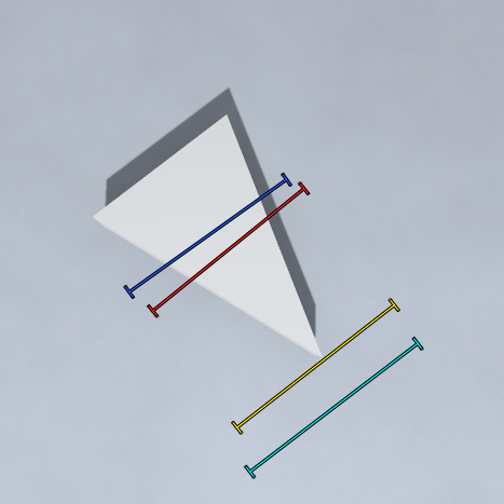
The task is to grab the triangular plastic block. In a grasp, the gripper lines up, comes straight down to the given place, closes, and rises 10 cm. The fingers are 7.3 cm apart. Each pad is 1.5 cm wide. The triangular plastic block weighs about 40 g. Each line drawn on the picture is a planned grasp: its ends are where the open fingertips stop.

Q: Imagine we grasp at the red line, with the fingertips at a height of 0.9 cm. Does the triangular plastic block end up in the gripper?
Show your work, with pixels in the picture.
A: Open fingertips: (152, 310) and (304, 188)
Way in: clear.
The fingers overlap it by 0.7 cm from their tips.
Width at the pads: 3.9 cm
Once gripped, the pads press on it about 20° from head-on.
Weight: about 40 g
Center of mass: (213, 230), 0.9 cm horizontally from the middle of where it's gripped
The pads can hold that.
Answer: Yes
